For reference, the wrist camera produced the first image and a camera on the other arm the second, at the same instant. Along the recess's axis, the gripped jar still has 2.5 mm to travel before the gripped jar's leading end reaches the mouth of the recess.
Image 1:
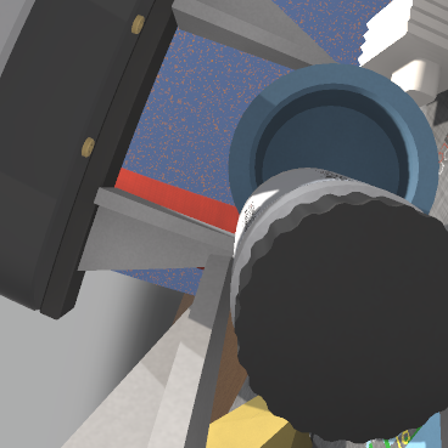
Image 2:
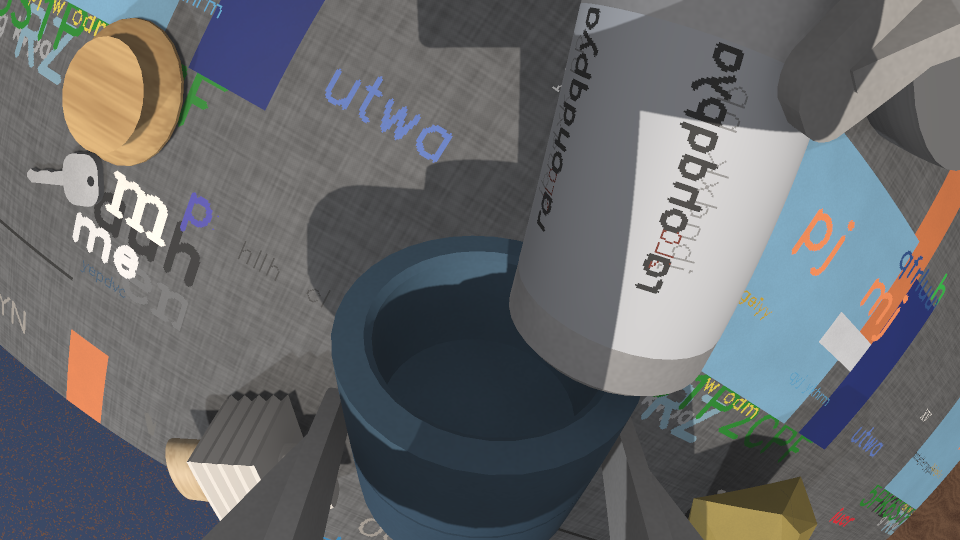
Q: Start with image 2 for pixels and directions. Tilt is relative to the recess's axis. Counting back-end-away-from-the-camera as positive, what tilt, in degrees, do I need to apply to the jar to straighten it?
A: -9 degrees
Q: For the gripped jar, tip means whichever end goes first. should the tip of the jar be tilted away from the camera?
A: yes
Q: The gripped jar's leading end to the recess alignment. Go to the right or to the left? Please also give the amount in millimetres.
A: Left, 17.8 mm
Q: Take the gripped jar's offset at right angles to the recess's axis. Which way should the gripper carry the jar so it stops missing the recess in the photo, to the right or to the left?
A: It should carry it to the left.
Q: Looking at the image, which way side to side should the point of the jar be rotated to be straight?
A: Right
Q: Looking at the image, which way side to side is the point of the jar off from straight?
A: Left
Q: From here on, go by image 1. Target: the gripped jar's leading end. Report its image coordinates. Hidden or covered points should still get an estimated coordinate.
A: [306, 237]
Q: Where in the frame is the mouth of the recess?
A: [334, 166]
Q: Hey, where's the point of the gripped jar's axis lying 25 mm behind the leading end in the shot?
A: [320, 258]
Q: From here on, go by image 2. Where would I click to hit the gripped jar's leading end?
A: [606, 330]
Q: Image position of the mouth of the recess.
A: [492, 329]
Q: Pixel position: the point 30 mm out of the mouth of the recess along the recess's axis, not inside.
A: [519, 161]
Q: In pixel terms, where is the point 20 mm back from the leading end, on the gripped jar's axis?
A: [648, 220]
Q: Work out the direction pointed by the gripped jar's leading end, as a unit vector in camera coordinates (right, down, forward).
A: [-0.18, 0.84, 0.51]
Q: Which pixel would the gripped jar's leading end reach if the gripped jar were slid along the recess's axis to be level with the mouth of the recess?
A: [602, 341]
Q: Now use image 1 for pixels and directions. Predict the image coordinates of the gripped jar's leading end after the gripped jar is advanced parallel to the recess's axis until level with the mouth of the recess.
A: [306, 237]
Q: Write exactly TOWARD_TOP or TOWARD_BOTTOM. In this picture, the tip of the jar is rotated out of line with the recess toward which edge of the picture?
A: TOWARD_TOP
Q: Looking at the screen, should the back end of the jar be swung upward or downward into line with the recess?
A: upward
